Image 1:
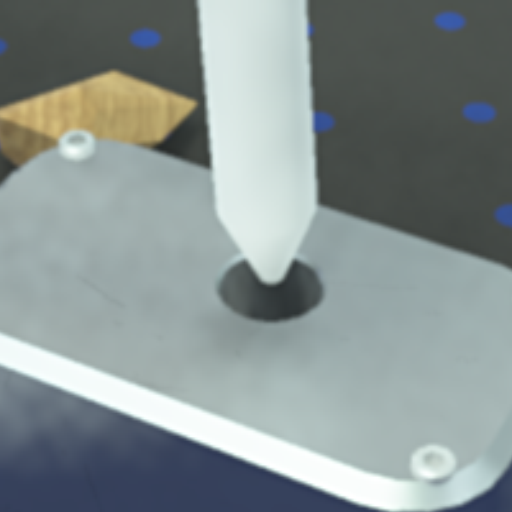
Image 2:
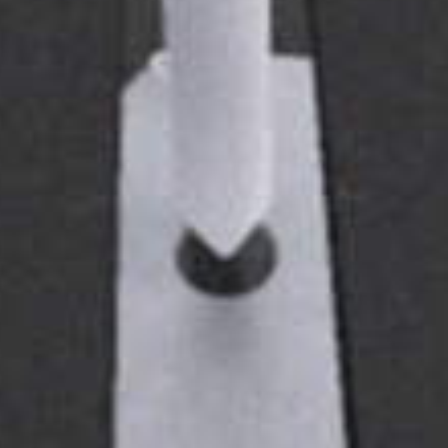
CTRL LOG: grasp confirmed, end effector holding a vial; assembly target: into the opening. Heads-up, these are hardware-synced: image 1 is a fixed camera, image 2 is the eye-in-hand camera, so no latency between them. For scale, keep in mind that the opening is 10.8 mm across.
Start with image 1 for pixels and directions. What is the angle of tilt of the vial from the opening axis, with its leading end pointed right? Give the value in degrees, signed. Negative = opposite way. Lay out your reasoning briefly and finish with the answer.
Leading end at (271, 275)
20 mm back along its center line: (260, 119)
If it were straight, that would be at (273, 122)
The difference has a component of 13.2 px left
At about 10.09 px/mm, that's 13.2 / 10.09 = 1.3 mm
Its upper end leans asin(1.3 / 20) = 4° that way, so its leading end points right
Final answer: 4
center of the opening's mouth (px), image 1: (271, 284)
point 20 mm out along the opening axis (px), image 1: (273, 132)
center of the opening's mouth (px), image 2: (226, 252)
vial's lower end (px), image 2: (224, 245)
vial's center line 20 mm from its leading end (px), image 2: (220, 127)
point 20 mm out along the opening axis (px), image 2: (222, 124)
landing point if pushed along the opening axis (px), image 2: (224, 252)
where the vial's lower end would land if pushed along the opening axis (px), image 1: (271, 283)
